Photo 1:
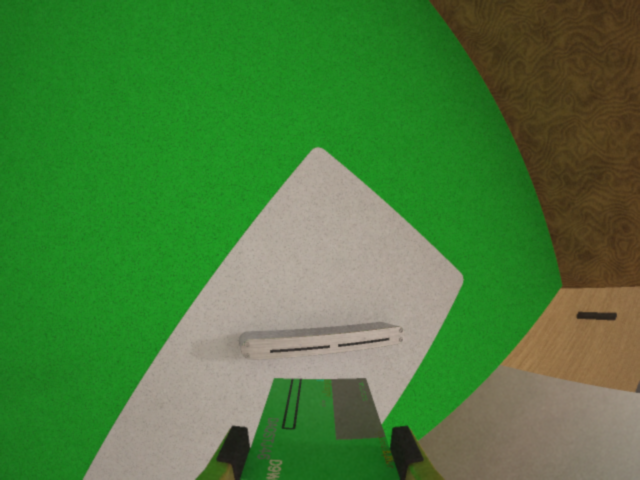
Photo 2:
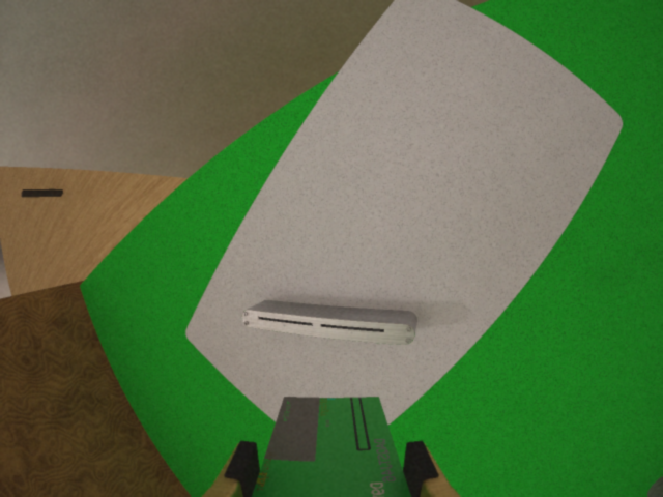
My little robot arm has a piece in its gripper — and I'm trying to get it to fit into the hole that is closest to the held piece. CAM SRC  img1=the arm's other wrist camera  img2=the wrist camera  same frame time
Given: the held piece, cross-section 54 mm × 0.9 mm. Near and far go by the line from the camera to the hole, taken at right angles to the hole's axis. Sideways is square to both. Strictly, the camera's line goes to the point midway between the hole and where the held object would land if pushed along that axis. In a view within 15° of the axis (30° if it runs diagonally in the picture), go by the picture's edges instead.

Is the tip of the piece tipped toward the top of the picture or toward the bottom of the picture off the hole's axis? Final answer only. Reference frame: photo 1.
up
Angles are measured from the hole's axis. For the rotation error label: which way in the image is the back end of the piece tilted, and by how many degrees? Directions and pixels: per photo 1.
Left, 18°
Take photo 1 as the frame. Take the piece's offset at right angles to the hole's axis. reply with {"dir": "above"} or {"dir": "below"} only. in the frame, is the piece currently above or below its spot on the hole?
{"dir": "above"}
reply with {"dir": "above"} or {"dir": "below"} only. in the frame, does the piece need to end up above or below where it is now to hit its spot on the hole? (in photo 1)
{"dir": "below"}
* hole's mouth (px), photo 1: (300, 349)
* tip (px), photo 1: (319, 379)
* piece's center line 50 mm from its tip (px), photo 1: (319, 428)
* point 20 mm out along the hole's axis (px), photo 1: (306, 354)
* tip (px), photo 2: (331, 397)
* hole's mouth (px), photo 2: (351, 328)
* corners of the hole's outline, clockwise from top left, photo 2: (320, 323), (384, 329), (384, 332), (320, 326)
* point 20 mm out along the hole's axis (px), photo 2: (345, 336)
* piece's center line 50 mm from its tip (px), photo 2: (331, 449)
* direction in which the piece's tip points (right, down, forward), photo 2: [0.00, 0.00, 1.00]
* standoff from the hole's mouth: 97 mm
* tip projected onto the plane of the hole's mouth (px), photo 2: (367, 336)
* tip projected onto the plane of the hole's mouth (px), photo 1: (285, 343)
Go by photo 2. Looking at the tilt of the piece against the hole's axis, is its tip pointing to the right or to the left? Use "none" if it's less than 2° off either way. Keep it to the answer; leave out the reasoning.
left
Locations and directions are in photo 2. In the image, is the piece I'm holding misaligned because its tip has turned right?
No
